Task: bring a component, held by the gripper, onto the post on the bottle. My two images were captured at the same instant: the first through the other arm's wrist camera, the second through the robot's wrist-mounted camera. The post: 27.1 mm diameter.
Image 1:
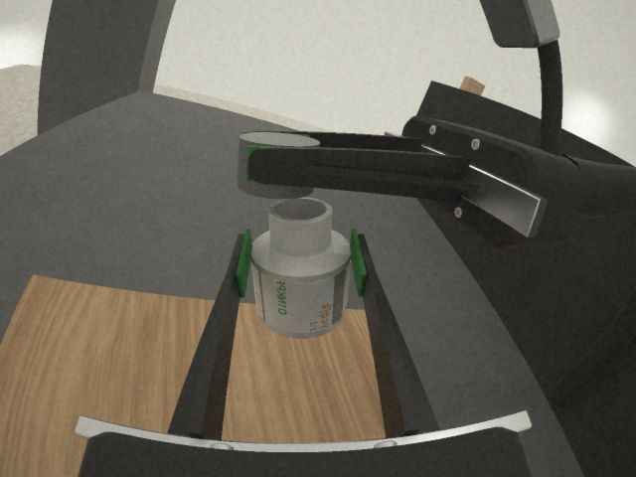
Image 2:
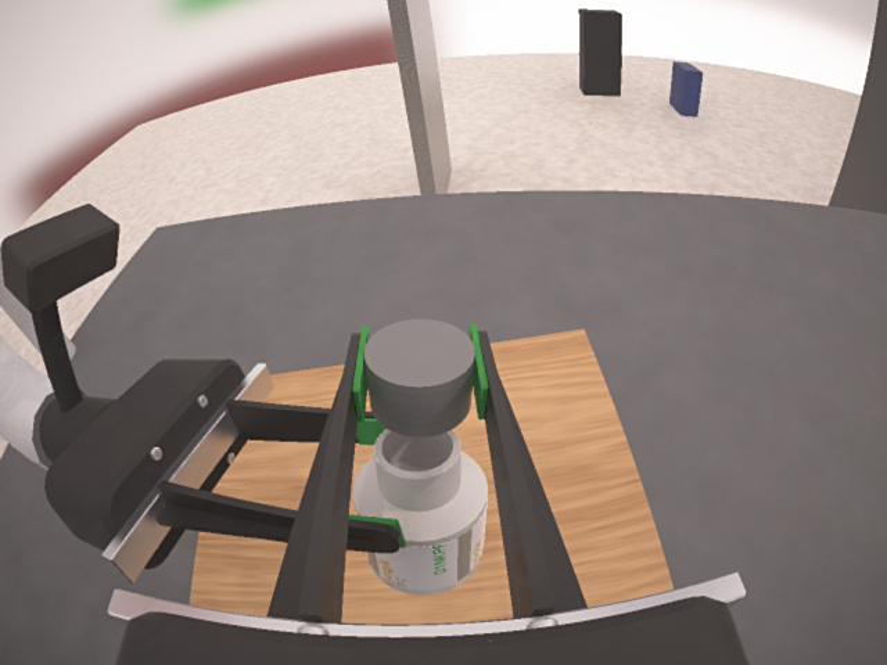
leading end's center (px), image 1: (275, 186)
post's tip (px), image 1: (300, 208)
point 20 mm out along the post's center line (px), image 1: (300, 162)
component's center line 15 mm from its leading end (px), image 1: (278, 150)
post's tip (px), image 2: (417, 446)
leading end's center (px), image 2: (420, 400)
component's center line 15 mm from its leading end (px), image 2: (419, 363)
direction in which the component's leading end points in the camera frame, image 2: [-0.01, 0.82, 0.57]
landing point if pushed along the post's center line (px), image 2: (421, 425)
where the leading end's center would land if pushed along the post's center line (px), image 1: (276, 209)
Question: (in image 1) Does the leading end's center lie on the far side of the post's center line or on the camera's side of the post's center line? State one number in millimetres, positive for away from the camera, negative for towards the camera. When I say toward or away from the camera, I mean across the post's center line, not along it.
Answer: -0.2
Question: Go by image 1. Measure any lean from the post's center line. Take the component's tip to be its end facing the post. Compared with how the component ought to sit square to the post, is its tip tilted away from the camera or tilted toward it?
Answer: Toward it
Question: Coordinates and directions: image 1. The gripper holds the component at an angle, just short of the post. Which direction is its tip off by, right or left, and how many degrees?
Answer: Left, 6 degrees
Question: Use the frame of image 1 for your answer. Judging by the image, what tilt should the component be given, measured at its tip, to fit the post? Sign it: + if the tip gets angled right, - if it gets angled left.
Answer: 6°
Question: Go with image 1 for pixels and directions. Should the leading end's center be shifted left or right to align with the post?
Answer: right
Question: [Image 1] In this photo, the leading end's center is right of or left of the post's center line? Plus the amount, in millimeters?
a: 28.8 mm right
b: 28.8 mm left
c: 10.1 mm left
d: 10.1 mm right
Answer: c
